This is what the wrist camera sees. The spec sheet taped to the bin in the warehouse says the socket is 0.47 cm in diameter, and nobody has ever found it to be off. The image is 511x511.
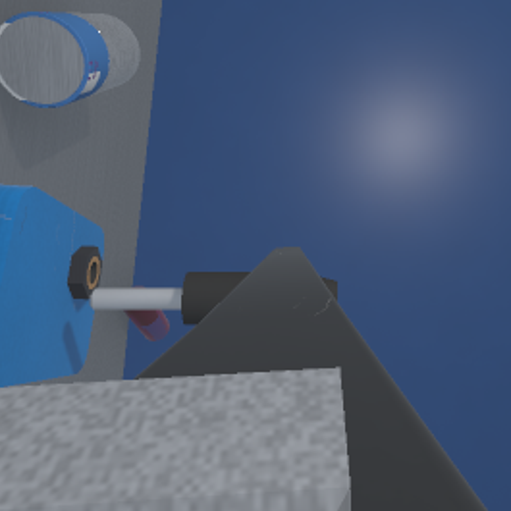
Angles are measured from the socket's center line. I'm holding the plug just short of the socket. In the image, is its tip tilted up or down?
Down
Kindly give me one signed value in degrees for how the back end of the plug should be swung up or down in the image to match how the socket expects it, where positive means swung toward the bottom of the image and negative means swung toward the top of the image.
+3.2°
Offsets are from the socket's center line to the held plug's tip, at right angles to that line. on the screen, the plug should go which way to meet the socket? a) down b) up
b
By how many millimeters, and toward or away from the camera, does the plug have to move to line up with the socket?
8.7 mm away from the camera.
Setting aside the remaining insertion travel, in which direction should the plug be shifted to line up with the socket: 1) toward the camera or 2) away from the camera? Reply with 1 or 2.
2
